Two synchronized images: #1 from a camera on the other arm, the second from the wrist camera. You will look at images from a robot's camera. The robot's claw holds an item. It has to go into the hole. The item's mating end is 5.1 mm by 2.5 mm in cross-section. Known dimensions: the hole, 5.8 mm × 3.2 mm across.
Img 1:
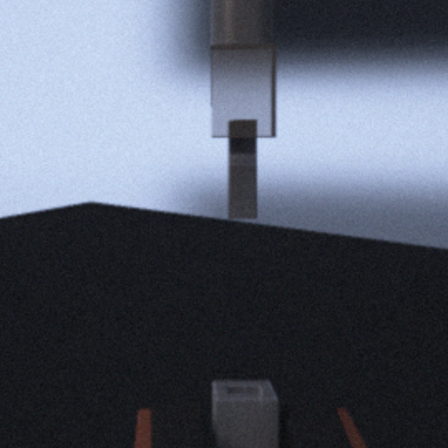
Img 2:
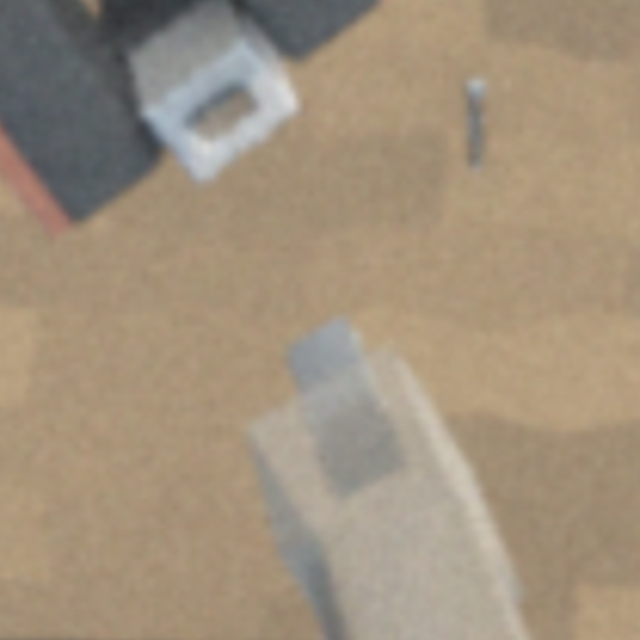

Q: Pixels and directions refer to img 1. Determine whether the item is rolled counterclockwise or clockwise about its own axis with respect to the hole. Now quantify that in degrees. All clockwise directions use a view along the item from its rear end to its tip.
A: 6 degrees clockwise
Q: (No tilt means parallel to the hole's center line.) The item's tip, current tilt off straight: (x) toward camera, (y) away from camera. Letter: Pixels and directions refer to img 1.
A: x
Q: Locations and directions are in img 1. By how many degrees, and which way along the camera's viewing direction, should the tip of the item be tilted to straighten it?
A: 2° away from the camera
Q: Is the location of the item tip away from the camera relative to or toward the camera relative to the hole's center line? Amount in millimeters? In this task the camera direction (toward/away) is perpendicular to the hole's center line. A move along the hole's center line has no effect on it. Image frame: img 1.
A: 8.5 mm away
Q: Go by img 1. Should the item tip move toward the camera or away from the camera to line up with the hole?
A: toward
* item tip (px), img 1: (242, 218)
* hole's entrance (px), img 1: (243, 389)
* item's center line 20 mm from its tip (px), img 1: (242, 106)
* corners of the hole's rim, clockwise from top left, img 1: (225, 385), (259, 385), (262, 392), (228, 393)
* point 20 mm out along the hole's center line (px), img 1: (243, 273)
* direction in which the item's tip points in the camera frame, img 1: [0.01, 1.00, 0.04]
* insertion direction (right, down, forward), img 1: [0.01, 1.00, 0.08]
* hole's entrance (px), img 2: (221, 114)
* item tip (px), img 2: (322, 344)
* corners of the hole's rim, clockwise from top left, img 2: (181, 121), (238, 78), (262, 108), (204, 150)
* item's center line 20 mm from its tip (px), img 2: (370, 486)
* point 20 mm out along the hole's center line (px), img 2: (249, 206)
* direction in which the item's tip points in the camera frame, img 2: [-0.07, -0.25, 0.97]
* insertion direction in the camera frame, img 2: [-0.06, -0.22, 0.97]
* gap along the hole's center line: 27.9 mm
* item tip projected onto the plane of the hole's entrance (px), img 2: (274, 199)
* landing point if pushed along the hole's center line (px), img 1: (242, 369)
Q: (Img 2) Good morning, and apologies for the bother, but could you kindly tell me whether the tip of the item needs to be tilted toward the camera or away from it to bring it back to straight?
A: Away
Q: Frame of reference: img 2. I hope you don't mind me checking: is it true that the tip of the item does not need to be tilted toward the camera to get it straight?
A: Yes
